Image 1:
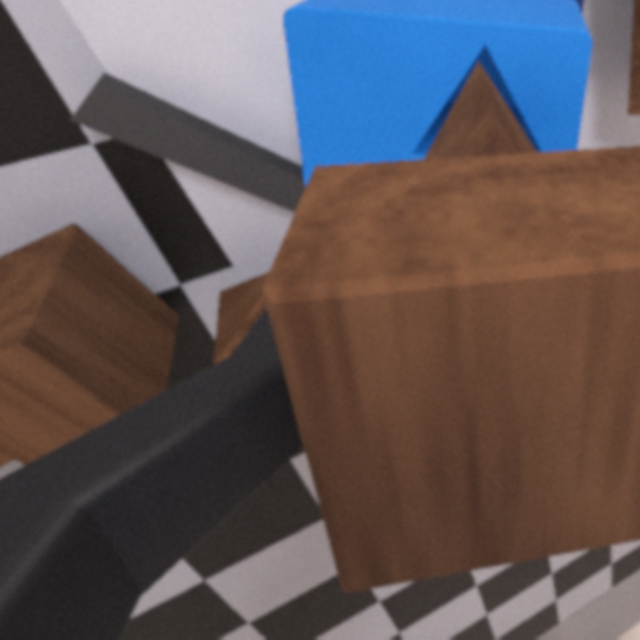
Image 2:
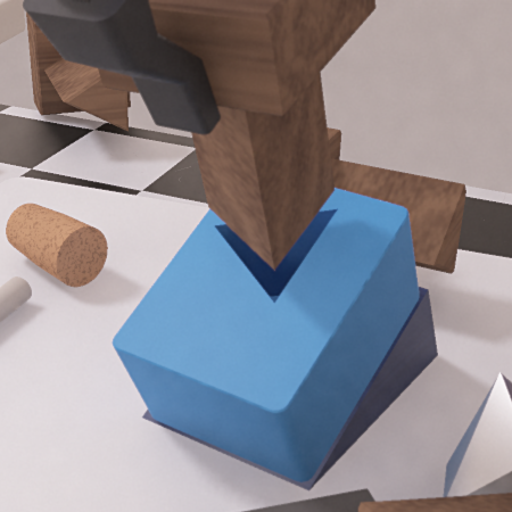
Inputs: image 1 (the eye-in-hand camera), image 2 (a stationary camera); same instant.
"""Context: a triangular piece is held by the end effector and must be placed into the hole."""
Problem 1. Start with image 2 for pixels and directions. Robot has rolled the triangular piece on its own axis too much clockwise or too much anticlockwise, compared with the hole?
anticlockwise
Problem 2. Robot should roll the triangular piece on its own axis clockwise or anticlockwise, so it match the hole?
clockwise
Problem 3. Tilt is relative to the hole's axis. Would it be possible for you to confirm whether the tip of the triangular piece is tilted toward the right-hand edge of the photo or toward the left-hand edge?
It is tilted toward the left-hand edge.
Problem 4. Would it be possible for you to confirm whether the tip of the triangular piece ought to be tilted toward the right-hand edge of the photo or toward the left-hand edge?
It ought to be tilted toward the right-hand edge.
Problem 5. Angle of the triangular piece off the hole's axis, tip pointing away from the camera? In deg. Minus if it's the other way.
-9
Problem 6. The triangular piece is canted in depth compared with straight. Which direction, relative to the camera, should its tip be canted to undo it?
Away from the camera
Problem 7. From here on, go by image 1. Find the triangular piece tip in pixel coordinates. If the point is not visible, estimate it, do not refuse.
(480,141)
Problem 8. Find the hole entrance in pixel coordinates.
(481,123)
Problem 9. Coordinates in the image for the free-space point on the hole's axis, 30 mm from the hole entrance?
(469,183)
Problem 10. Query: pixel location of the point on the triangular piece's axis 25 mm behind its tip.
(490,193)
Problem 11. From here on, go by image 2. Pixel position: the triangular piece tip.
(272,224)
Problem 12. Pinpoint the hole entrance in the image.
(275,244)
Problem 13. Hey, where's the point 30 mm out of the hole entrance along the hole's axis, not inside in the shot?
(253,171)
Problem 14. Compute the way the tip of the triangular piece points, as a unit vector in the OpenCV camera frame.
[0.16, 0.71, 0.68]
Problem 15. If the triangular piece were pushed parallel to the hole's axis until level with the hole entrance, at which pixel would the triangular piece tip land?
(278,244)
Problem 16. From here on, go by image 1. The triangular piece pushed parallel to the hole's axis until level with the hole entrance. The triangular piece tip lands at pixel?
(483,126)
